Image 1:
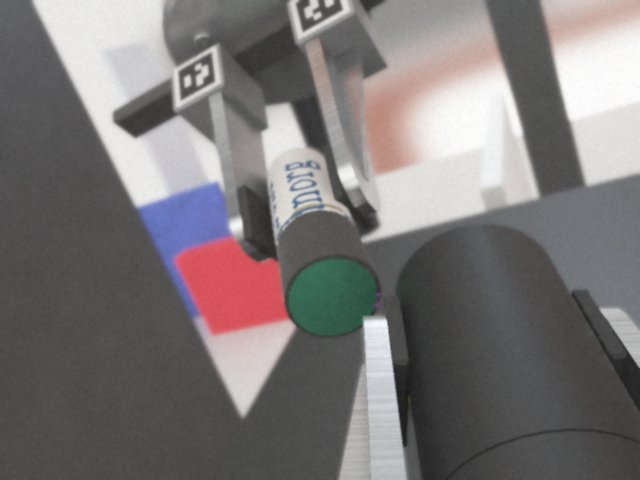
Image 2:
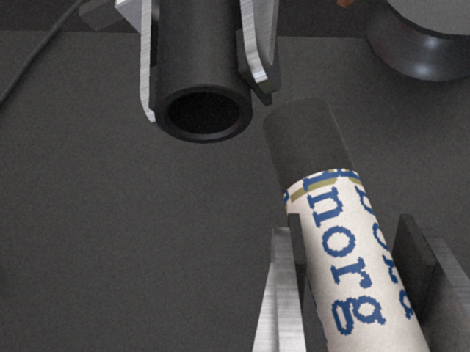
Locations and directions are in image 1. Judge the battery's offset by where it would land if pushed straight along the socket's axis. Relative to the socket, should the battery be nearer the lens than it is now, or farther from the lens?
Nearer
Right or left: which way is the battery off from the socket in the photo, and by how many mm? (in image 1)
Left, 24.7 mm
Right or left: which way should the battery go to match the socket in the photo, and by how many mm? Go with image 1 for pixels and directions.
Right, 24.7 mm
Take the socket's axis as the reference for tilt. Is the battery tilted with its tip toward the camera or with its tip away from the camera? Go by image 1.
It's tilted 3° with its tip toward the camera.
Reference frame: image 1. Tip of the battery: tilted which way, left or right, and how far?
9° to the right
